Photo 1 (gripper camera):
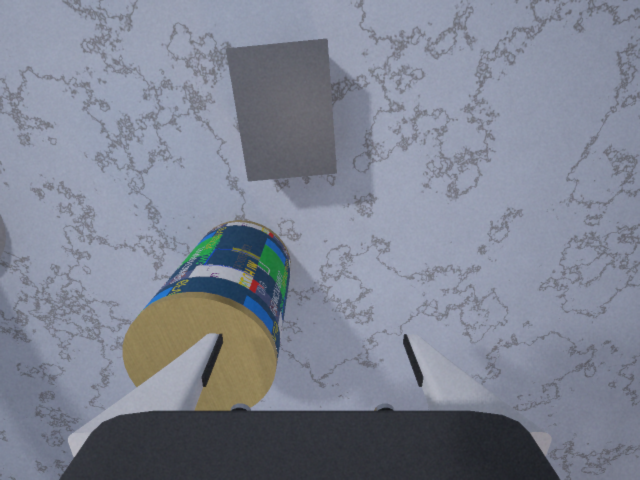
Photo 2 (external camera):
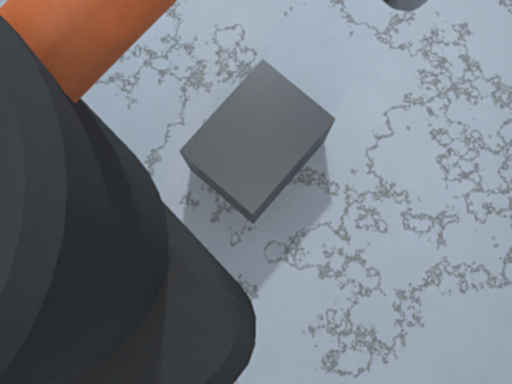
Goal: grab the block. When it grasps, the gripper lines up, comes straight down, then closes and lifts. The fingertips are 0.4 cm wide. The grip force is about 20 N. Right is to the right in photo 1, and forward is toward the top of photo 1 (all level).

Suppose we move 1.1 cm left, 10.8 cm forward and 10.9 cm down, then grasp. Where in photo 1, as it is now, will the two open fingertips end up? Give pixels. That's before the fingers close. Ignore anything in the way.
(231, 63) and (355, 65)

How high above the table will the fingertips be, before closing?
2.1 cm

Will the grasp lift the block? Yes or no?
Yes
